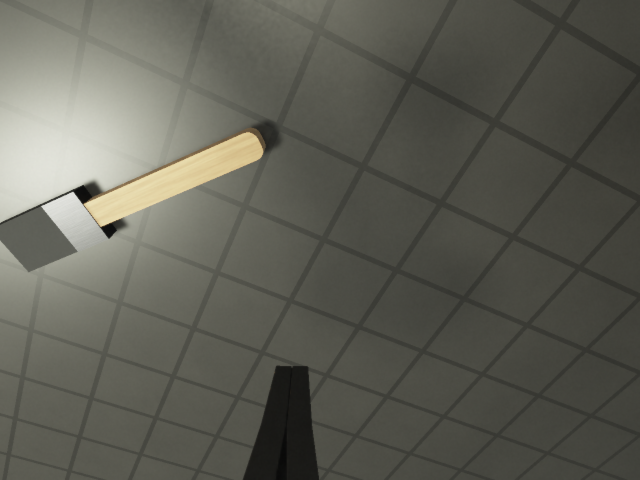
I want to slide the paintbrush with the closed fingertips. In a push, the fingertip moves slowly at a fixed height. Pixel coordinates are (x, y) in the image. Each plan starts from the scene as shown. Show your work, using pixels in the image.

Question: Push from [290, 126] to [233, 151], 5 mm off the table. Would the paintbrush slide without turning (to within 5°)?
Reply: Center of mass: [108, 206]
The line of the push goes through the center of mass.
That leaves almost no lever to turn it.
Answer: Yes.

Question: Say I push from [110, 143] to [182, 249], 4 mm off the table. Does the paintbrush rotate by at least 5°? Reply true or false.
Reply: Center of mass: [108, 206]
Looking along the push, its line passes 27 mm left of the center of mass.
Pushing on the left turns it clockwise.
Answer: true

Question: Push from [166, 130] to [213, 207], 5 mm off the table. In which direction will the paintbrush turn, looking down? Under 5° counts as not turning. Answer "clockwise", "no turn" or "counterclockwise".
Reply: Center of mass: [108, 206]
Looking along the push, its line passes 64 mm left of the center of mass.
Pushing on the left turns it clockwise.
Answer: clockwise

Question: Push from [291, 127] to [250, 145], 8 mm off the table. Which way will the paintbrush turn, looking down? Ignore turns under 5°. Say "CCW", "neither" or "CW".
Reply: Center of mass: [108, 206]
The line of the push goes through the center of mass.
That leaves almost no lever to turn it.
Answer: neither

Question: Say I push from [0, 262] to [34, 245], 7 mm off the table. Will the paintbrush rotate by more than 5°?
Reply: Center of mass: [108, 206]
The line of the push goes through the center of mass.
That leaves almost no lever to turn it.
Answer: No
